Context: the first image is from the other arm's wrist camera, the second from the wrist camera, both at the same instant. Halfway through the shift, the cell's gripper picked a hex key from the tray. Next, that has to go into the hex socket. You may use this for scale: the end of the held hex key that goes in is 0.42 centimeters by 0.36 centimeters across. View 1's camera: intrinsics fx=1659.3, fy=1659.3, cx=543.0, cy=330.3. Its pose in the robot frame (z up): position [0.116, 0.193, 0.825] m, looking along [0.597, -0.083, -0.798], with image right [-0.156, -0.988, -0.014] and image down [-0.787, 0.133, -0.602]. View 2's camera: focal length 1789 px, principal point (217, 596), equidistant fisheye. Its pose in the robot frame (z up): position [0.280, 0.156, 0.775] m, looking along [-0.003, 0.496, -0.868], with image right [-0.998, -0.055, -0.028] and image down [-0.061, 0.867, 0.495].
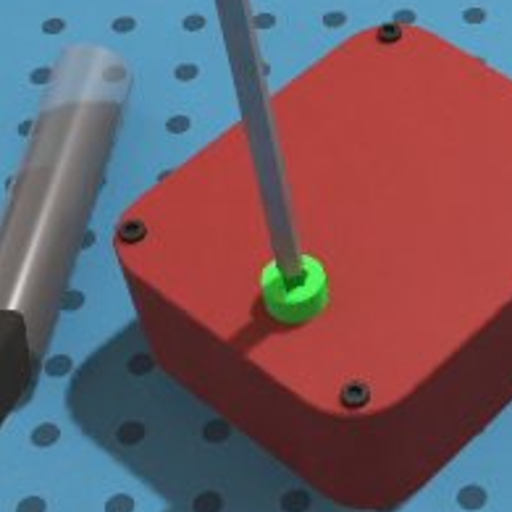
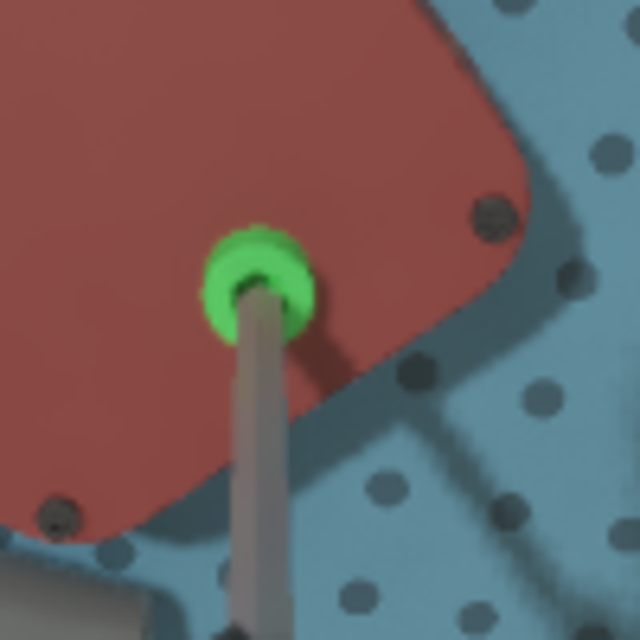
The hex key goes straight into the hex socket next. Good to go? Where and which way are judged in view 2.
Yes. It's lined up and straight, so slide it straight in.
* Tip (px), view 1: (291, 268)
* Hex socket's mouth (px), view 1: (291, 276)
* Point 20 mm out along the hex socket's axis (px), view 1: (272, 187)
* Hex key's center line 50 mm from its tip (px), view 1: (235, 16)
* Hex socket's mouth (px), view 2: (258, 299)
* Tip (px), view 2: (260, 306)
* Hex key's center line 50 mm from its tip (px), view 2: (260, 607)
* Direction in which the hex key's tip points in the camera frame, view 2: [0.02, -0.50, 0.87]
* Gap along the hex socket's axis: 2.3 mm
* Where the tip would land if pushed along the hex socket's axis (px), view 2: (260, 297)
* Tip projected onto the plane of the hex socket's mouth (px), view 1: (293, 277)
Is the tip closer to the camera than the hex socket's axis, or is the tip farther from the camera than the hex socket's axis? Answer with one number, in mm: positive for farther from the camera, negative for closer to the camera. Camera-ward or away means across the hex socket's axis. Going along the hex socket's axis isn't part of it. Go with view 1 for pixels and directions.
-0.2
